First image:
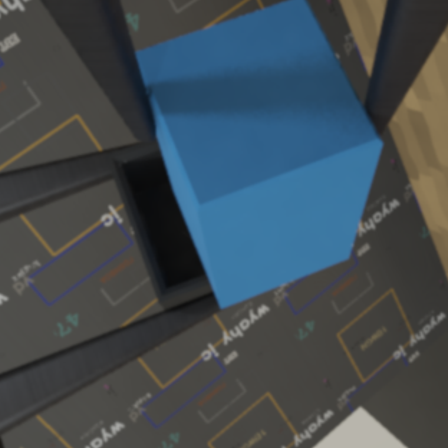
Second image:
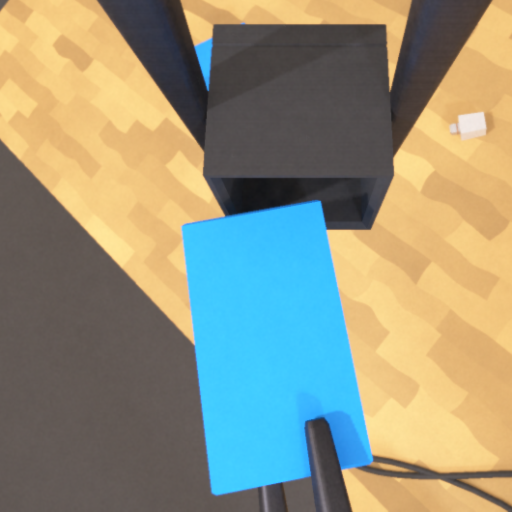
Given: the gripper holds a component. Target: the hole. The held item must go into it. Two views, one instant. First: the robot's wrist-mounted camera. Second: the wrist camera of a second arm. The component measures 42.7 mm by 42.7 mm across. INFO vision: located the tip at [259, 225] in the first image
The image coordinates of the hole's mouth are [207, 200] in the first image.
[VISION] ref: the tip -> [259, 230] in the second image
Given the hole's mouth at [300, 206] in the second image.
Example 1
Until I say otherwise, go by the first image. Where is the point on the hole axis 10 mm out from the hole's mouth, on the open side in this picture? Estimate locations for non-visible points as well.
[206, 192]
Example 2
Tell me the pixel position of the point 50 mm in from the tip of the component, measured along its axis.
[256, 149]
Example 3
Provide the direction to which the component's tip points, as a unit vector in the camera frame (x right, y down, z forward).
[0.00, 0.35, 0.94]
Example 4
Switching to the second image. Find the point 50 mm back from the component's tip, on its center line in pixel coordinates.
[283, 378]
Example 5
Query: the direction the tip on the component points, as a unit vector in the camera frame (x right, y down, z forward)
[-0.18, -0.95, 0.27]
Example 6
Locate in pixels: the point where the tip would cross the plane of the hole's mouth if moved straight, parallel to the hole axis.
[259, 218]
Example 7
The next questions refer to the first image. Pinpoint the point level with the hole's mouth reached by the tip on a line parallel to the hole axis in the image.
[259, 228]
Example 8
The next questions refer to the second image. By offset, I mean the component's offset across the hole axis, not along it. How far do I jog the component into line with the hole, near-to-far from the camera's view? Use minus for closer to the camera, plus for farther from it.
-13.5 mm
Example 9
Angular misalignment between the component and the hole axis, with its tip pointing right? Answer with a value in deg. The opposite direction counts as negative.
-10.5
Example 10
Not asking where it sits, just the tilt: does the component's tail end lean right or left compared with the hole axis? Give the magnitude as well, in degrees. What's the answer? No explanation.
right, 10.5°
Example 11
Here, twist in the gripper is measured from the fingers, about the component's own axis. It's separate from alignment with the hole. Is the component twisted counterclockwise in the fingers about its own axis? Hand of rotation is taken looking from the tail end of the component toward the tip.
yes
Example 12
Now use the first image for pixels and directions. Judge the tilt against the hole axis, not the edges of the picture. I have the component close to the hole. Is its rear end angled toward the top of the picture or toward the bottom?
Top
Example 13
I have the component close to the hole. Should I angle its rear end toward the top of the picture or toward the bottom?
Bottom
